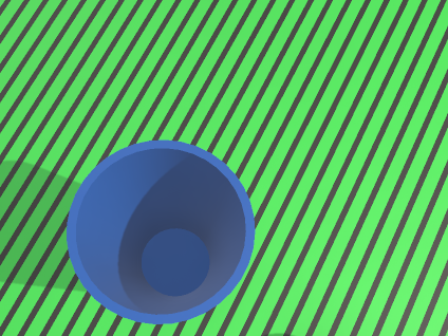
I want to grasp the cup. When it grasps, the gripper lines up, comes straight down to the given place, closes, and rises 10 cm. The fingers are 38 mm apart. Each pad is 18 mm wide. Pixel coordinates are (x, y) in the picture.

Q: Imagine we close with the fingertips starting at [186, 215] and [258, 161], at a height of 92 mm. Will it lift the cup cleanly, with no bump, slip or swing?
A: Yes.
